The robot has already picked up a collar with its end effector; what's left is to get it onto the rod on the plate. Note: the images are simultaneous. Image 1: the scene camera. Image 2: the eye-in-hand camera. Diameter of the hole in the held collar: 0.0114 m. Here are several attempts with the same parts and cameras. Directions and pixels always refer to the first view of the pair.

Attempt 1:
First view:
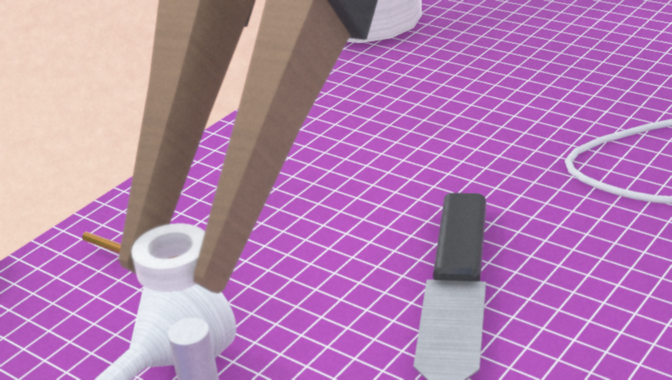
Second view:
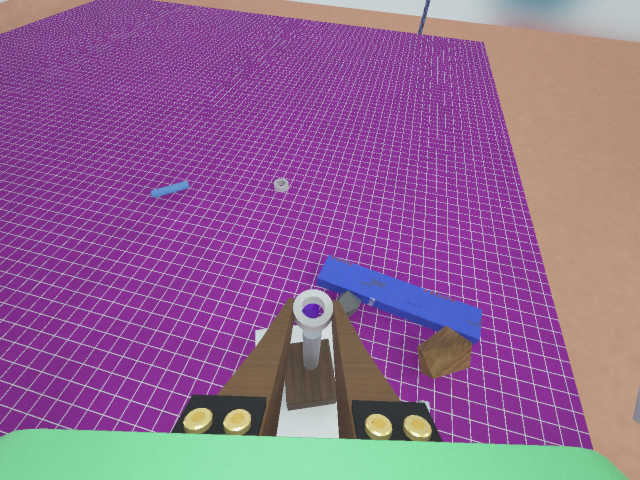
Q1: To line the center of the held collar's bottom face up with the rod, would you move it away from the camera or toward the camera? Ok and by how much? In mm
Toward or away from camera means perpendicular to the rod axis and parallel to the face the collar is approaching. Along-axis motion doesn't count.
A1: 0 mm
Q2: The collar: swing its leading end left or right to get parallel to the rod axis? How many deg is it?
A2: 0°
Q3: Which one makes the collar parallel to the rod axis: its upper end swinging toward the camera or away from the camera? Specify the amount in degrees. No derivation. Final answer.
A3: 0°
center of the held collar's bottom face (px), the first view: [175, 269]
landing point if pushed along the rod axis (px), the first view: [188, 331]

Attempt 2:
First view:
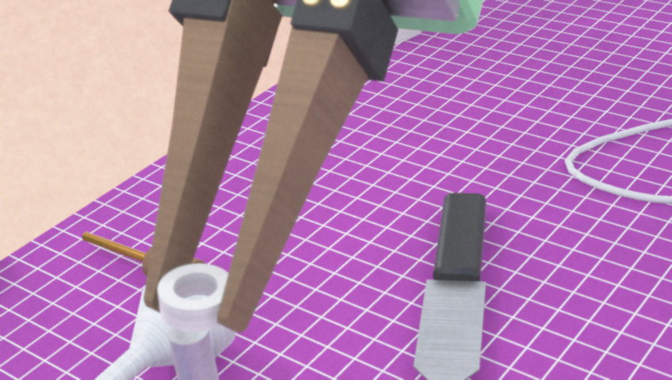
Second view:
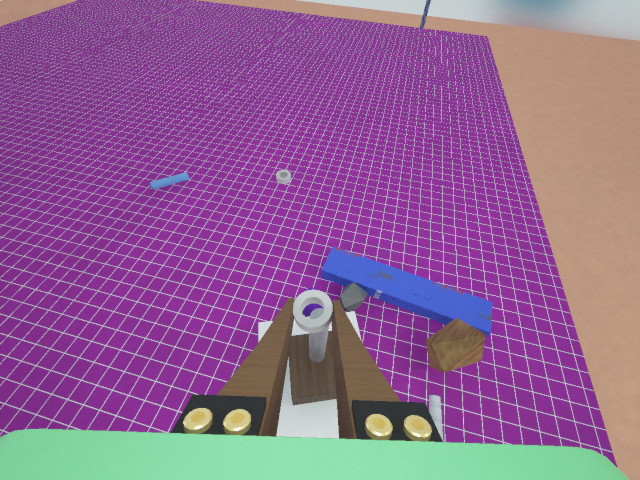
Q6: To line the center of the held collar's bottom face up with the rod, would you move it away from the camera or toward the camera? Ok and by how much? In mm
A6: 1 mm away
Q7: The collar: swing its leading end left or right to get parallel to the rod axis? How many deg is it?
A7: 5° right
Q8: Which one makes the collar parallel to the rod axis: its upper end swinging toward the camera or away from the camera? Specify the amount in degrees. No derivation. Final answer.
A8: 1° away
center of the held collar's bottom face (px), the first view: [197, 308]
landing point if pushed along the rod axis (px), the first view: [201, 330]

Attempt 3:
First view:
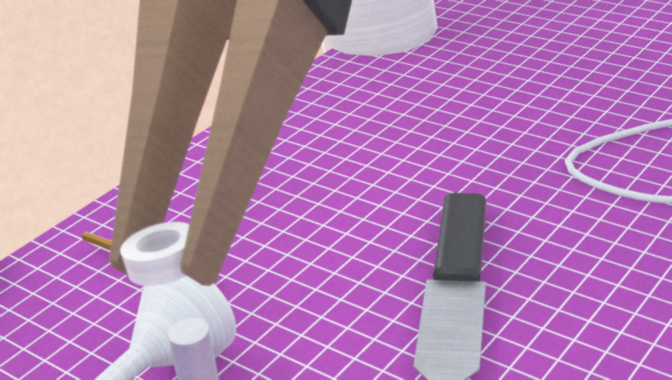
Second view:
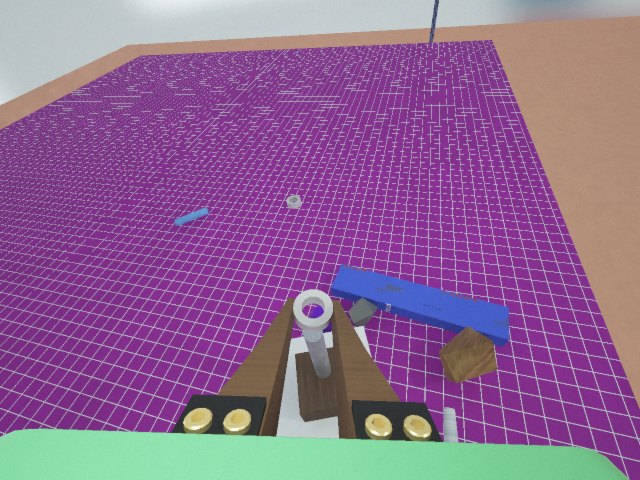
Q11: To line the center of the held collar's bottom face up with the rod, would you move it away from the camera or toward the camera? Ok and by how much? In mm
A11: 2 mm toward
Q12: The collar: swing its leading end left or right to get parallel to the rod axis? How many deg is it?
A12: 4° left
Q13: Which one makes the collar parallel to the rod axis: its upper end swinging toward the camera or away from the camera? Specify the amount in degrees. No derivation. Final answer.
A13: 8° toward
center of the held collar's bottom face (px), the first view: [165, 266]
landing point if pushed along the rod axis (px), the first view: [179, 329]

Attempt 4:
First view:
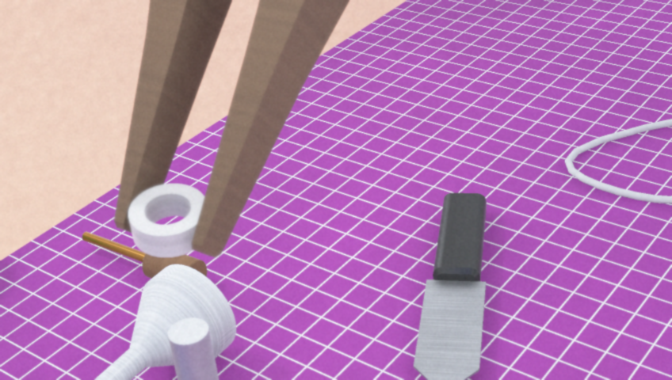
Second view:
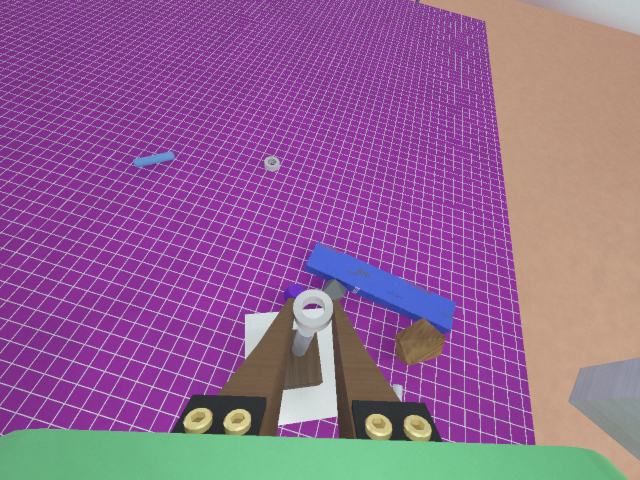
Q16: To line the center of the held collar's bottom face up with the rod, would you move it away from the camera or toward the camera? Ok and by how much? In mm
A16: 1 mm toward
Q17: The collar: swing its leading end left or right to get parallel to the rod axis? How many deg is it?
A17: 1° right
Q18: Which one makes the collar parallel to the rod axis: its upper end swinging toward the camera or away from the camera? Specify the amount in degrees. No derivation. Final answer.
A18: 9° away
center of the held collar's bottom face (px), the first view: [171, 231]
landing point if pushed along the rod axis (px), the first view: [191, 327]

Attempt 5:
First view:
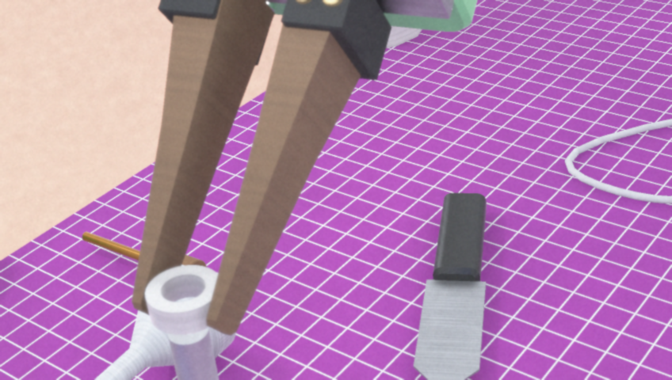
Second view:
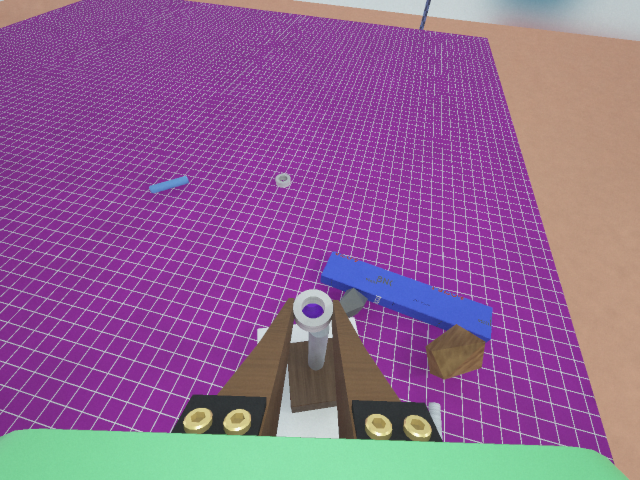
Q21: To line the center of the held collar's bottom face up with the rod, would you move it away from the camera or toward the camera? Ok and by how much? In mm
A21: 4 mm away
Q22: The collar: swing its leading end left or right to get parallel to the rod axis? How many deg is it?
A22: 0°
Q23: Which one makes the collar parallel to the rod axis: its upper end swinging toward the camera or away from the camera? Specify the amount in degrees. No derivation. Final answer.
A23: 0°
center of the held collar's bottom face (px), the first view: [187, 311]
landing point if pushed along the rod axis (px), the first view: [194, 340]
